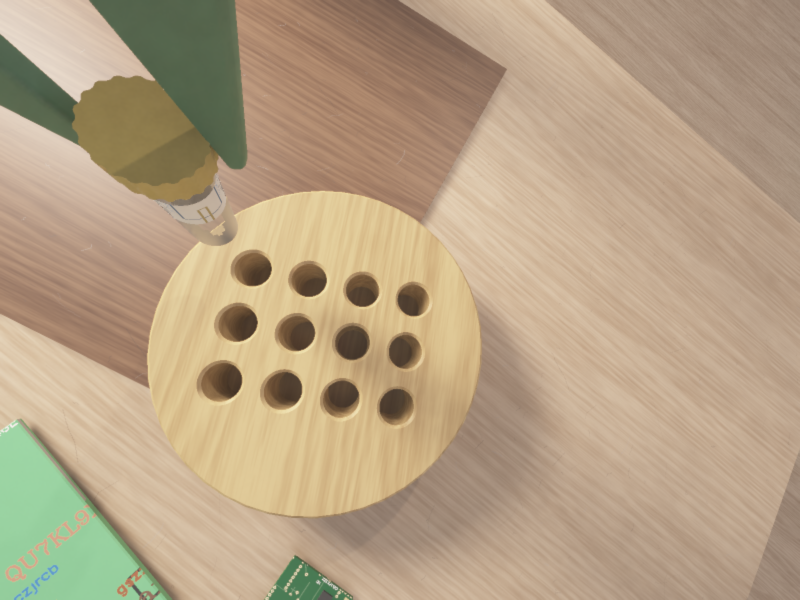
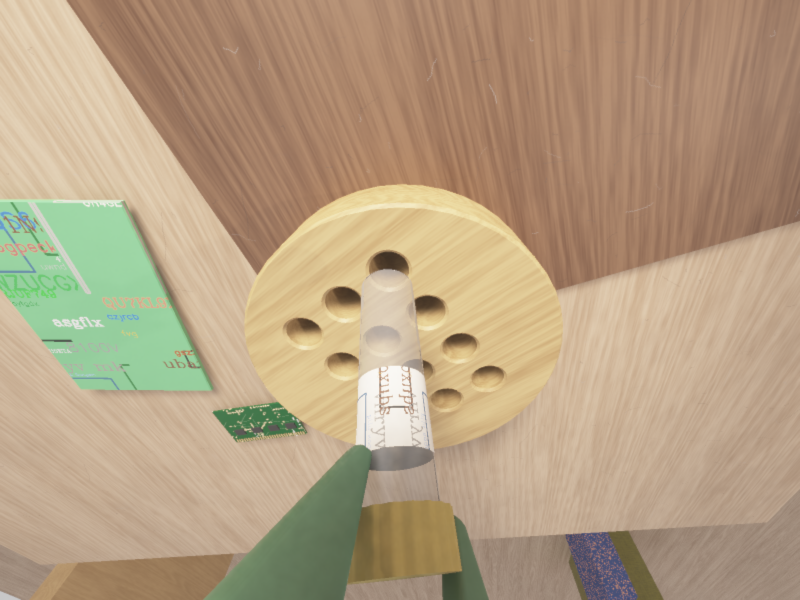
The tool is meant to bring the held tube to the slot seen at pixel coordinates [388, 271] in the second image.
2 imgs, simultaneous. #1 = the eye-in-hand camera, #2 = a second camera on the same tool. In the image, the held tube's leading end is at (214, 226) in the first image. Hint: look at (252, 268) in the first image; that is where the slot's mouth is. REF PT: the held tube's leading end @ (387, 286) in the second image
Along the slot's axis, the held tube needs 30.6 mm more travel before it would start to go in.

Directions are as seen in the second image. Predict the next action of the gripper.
Swing the held tube's rear end 7° to the left and 14° nearer to the camera, pivoting on its tip. Shift the held tube 10 mm further from the camera. Then slide it straight in.
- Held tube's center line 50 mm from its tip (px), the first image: (177, 173)
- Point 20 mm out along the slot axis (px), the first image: (237, 255)
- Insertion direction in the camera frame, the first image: [-0.17, 0.18, 0.97]
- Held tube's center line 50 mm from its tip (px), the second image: (395, 453)
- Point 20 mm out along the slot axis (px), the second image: (385, 295)
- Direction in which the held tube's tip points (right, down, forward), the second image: [-0.08, -0.72, 0.69]
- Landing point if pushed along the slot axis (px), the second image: (392, 249)
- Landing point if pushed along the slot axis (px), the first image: (242, 251)
